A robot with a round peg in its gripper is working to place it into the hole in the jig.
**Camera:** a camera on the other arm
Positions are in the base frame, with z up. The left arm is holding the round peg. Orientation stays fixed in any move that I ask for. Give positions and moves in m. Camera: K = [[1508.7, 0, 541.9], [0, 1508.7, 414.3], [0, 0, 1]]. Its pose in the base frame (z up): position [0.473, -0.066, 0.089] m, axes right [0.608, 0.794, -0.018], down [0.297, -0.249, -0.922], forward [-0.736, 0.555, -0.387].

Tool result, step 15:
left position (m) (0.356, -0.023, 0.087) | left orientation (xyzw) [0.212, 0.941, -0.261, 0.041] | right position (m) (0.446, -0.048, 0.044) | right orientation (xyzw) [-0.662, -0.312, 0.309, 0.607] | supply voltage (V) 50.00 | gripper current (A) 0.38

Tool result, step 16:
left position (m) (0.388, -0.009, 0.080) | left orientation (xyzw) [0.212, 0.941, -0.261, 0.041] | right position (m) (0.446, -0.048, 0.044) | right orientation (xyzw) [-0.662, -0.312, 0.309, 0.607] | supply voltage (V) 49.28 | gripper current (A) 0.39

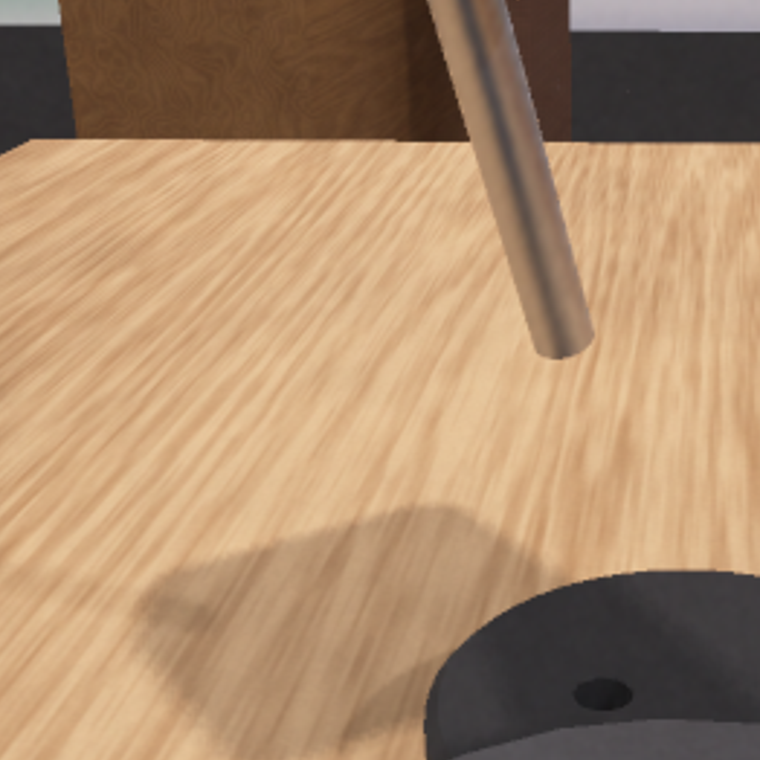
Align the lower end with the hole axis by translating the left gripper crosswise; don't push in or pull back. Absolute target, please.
(0.389, -0.006, 0.080)

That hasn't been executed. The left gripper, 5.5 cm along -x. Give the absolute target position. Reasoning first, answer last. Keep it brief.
Now at (0.388, -0.009, 0.080)
Move by (-0.055, 0.000, 0.000)
x: 0.388 - 0.055 = 0.333
y: -0.009 + 0.000 = -0.009
z: 0.080 + 0.000 = 0.080
So: (0.333, -0.009, 0.080)
